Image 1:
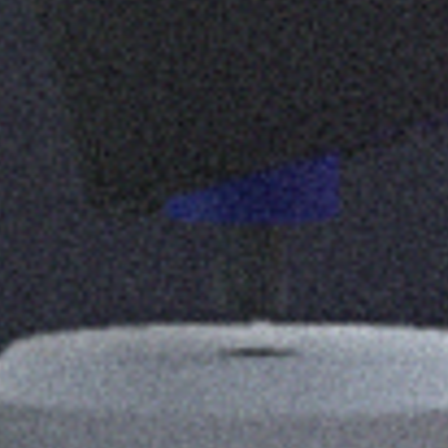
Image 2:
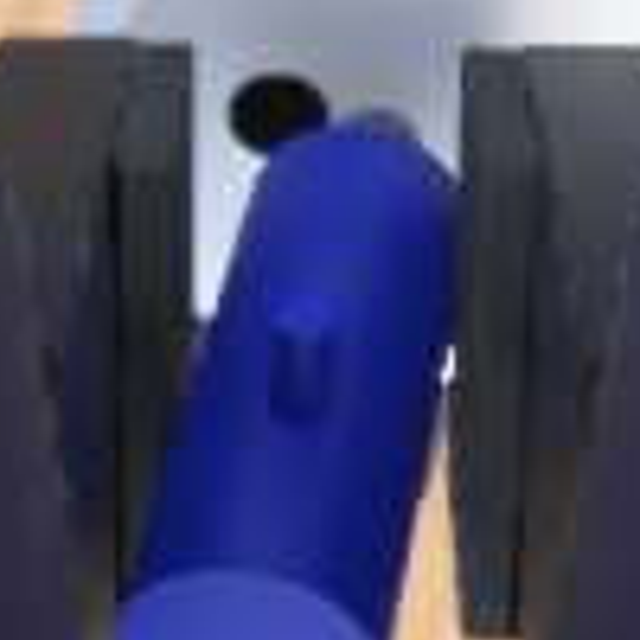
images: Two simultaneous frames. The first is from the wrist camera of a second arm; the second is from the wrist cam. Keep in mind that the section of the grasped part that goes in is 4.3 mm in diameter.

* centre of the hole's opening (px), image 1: (258, 352)
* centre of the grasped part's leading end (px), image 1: (251, 311)
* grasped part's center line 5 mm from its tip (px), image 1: (251, 228)
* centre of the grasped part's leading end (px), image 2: (378, 144)
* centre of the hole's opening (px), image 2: (278, 116)
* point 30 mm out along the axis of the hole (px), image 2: (229, 562)
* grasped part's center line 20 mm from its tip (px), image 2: (308, 424)
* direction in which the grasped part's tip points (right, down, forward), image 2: [0.15, -0.52, 0.84]
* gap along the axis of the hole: 2 mm
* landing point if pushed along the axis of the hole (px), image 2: (379, 119)
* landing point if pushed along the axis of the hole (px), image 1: (251, 345)
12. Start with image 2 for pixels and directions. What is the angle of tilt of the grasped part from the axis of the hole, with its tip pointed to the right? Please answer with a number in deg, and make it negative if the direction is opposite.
+6
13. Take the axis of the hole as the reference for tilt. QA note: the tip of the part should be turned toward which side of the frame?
Left
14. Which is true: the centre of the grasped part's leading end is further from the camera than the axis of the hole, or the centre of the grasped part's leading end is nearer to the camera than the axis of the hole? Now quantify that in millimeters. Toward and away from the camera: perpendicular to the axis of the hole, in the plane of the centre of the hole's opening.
0 mm
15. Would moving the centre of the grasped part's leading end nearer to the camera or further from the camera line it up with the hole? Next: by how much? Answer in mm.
0 mm
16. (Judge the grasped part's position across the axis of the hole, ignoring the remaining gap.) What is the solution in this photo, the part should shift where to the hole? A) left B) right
A
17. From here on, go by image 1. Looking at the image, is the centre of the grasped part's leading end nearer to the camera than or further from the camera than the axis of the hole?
further
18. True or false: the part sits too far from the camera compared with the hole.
True
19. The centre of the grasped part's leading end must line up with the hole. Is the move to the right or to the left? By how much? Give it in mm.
0 mm
